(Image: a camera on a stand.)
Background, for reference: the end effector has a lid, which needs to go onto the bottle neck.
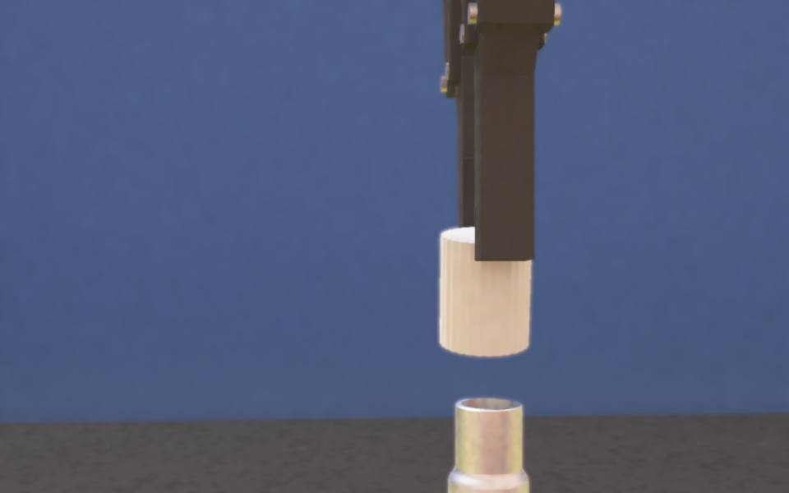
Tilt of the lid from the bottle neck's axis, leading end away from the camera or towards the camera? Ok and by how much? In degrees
10° away

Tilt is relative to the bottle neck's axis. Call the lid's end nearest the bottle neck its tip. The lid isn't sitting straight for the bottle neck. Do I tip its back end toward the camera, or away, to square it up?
Away

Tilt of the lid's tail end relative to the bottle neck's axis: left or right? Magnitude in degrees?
1° right

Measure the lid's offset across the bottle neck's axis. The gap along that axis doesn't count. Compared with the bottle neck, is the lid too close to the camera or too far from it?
Too far

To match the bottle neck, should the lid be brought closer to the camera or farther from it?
Closer
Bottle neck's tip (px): (488,403)
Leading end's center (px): (484,342)
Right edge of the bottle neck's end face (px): (522,404)
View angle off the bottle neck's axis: 79°
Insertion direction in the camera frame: [0.00, 1.00, 0.03]
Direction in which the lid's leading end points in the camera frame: [0.00, 0.98, 0.20]
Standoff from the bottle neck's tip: 13.9 mm
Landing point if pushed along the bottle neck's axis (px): (483,398)
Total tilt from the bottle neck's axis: 10°
